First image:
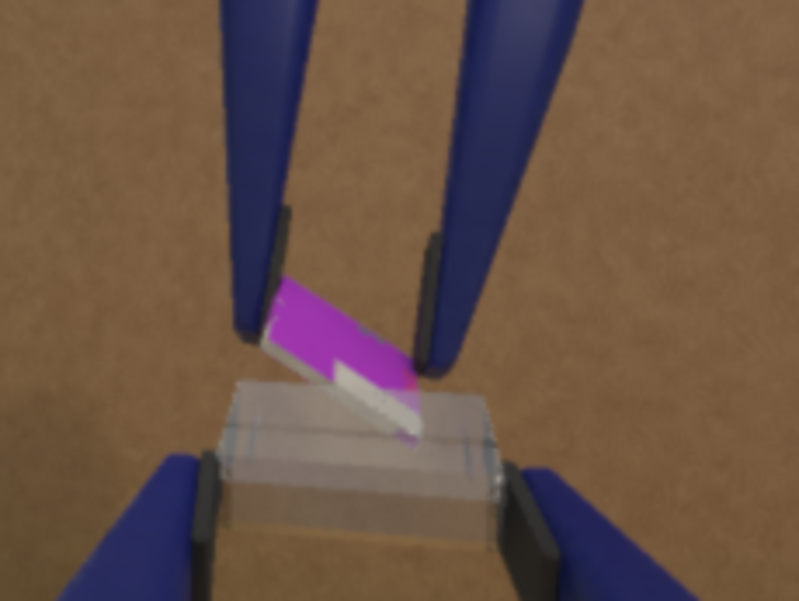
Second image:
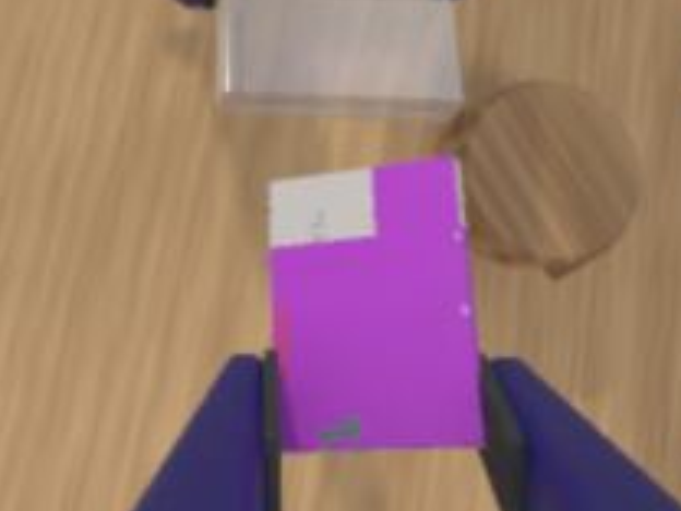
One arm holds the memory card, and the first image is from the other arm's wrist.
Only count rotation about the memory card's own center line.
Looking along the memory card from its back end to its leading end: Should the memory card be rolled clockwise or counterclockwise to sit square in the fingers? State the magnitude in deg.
Clockwise, 24 degrees
